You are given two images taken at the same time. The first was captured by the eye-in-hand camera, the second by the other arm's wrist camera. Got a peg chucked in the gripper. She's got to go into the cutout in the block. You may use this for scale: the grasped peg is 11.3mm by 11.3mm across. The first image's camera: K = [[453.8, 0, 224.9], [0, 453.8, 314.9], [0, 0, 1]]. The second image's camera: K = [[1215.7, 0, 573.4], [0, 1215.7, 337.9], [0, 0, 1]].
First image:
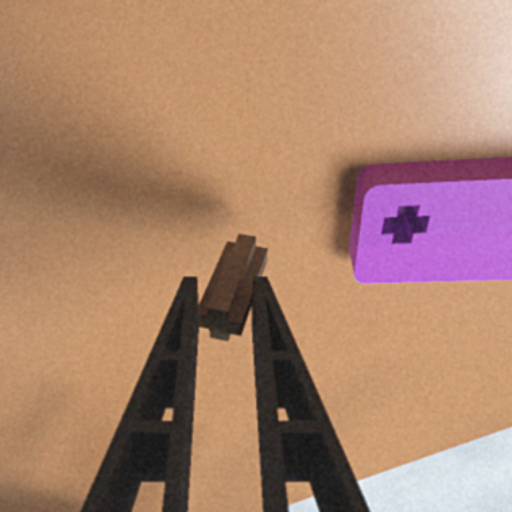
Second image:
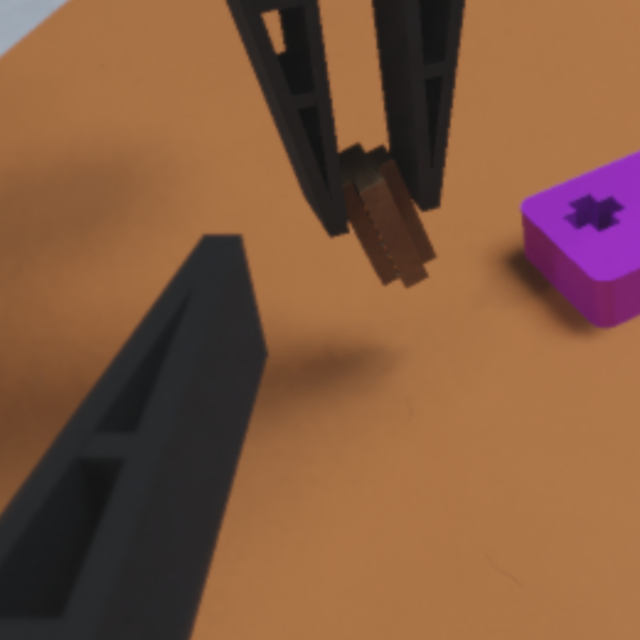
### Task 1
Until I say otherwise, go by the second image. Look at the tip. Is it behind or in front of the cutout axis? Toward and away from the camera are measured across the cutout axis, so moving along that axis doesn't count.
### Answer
In front
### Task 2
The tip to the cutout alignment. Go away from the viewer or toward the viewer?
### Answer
Away
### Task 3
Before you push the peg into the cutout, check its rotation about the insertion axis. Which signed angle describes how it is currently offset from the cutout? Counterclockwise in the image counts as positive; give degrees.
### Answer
-5°
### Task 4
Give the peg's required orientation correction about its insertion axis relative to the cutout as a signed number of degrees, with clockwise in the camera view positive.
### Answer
-5°
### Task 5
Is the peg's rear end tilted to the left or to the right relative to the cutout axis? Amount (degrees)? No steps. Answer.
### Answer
9 deg left
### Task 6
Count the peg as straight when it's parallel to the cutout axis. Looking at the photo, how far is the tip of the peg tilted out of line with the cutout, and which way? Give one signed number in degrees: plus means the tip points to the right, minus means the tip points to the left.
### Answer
9°
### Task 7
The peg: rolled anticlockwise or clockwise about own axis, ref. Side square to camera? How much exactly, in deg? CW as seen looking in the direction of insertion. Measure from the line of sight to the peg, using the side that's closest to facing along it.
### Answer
5 deg anticlockwise
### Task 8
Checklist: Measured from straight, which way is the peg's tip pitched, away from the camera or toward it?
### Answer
The tip is pitched 11° away from the camera.
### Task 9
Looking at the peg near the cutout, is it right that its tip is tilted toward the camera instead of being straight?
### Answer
No
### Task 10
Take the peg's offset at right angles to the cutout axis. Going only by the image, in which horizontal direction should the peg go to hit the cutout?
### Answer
Rightward
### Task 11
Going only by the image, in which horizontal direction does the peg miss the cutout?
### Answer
Leftward
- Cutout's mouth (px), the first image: (405, 225)
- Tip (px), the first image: (247, 250)
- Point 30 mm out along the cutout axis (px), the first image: (434, 297)
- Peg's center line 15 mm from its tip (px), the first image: (232, 289)
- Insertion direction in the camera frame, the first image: [0.07, -0.68, 0.73]
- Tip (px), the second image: (405, 264)
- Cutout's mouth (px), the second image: (593, 212)
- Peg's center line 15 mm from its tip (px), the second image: (381, 213)
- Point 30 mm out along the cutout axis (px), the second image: (588, 85)
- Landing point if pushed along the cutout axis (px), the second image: (411, 295)
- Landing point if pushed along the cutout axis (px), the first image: (248, 235)
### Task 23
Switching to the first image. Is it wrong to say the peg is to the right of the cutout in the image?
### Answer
Yes
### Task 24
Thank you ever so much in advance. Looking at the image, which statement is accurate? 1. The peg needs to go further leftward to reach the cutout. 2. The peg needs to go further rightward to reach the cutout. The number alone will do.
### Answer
2
